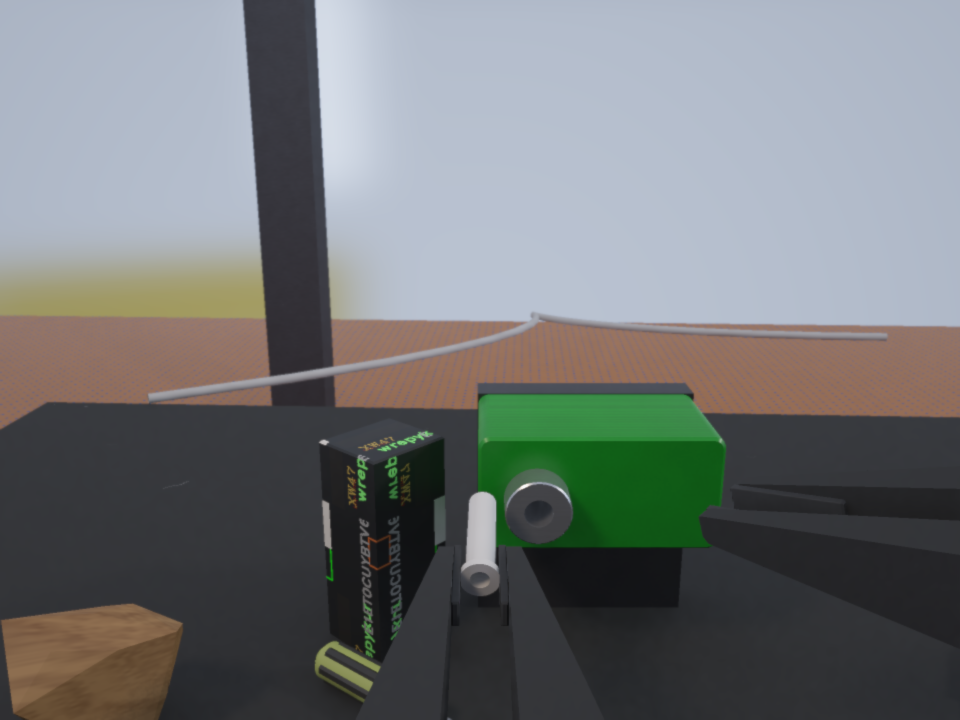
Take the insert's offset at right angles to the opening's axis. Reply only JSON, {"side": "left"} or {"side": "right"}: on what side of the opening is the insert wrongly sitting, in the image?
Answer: {"side": "left"}
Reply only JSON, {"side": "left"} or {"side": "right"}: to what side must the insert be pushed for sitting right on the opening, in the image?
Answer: {"side": "right"}
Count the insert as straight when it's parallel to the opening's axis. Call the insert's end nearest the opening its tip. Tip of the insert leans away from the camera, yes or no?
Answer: No
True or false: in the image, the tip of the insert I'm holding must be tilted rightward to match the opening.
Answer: False
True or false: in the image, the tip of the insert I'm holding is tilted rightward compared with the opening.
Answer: True
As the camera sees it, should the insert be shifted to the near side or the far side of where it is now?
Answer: the far side
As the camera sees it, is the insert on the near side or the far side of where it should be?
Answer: the near side
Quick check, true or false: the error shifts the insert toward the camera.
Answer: True
